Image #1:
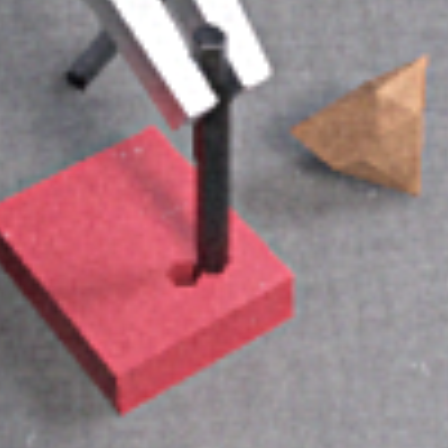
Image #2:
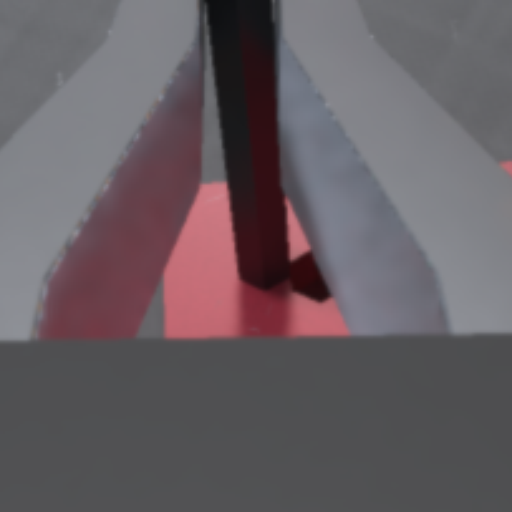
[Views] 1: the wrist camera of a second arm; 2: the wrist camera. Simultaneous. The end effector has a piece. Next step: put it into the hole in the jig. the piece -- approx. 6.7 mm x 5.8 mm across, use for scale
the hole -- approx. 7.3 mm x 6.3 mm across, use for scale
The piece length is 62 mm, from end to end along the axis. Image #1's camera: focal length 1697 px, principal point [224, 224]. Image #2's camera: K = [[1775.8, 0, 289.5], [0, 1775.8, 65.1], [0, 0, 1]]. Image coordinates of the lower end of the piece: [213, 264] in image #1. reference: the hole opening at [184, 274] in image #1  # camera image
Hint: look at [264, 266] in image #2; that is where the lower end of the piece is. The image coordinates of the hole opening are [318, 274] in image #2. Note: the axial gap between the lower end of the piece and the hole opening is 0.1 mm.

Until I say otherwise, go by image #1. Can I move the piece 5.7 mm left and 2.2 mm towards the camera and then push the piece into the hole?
No. Turn the piece 2.3° counterclockwise, as seen from its tail end. Then make that move, and guide it straight in.
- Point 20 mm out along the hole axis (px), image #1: [182, 206]
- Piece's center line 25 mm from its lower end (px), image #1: [212, 179]
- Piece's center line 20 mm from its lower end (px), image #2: [255, 174]
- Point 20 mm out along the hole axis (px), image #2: [314, 182]
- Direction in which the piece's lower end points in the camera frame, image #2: [0.03, 0.57, 0.82]
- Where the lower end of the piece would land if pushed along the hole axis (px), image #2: [264, 267]
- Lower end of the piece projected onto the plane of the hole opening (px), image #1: [213, 264]
